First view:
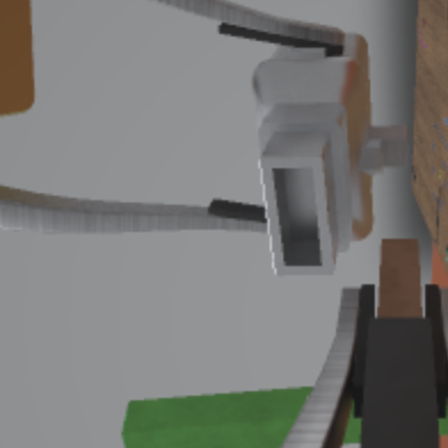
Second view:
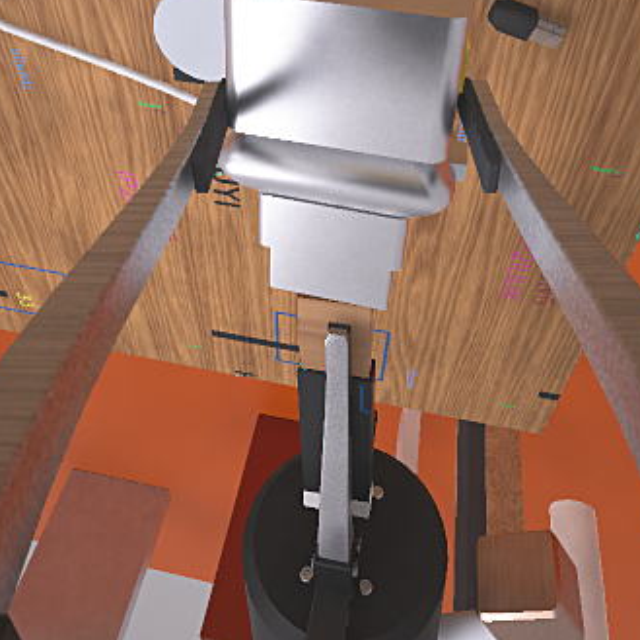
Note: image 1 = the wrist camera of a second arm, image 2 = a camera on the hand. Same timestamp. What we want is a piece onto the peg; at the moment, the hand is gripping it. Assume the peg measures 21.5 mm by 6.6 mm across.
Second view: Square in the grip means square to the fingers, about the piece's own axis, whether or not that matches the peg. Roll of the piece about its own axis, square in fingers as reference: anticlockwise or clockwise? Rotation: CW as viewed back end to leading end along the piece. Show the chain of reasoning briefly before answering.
Across its leading end, its midline runs from (276, 267) to (390, 290)
Square in the fingers, that would run from (274, 276) to (391, 282)
So it's rolled about 12° clockwise
Answer: clockwise
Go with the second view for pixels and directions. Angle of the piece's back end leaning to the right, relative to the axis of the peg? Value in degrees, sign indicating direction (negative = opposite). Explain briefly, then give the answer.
Leading end at (332, 279)
50 mm back along its center line: (345, 96)
If it were straight, that would be at (329, 96)
The difference has a component of 15.9 px to the right
At about 4.91 px/mm, that's 15.9 / 4.91 = 3.2 mm
Its back end leans asin(3.2 / 50) = 4° that way, so its leading end points to the left
Answer: 4
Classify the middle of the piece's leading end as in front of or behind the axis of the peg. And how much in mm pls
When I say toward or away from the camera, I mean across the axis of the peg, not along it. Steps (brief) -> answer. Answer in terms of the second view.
The second view: leading end at (332, 279), peg at (335, 293)
The first view: leading end at (298, 218), peg at (399, 292)
Let g be the gap along the axis, d the offset away from the second view's camera, and s the offset to the right in the second view
s ≈ -0.6 mm
In the second view it looks 3.4 mm out along the axis: 0.7 g + 0.71 d = 3.4
In the first view it looks -21.8 mm across the axis (right is positive): 0.98 d + 0.2 s = -21.8
Solving: g = 27.3 mm, d = -22.1 mm
Answer: 22.1 mm in front
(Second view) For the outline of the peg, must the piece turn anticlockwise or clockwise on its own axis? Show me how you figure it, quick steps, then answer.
Across its leading end, its midline runs from (276, 267) to (390, 290)
Matched to the peg, that would run from (276, 268) to (391, 289)
So it's rolled about 2° clockwise
Answer: anticlockwise
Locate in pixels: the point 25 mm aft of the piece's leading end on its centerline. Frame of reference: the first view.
(310, 174)
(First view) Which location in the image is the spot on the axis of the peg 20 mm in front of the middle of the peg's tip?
(399, 248)
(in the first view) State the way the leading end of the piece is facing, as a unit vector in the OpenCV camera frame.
[-0.01, 0.55, -0.84]
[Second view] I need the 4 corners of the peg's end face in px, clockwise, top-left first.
(302, 280), (373, 290), (370, 307), (297, 297)
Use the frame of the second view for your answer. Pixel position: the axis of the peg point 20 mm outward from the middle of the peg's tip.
(334, 240)
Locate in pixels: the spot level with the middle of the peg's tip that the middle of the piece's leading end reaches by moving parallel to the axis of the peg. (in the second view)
(334, 356)
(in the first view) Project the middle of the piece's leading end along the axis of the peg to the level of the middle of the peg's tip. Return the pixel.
(280, 274)
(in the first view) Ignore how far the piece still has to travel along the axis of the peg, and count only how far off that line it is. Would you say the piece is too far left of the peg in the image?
Yes
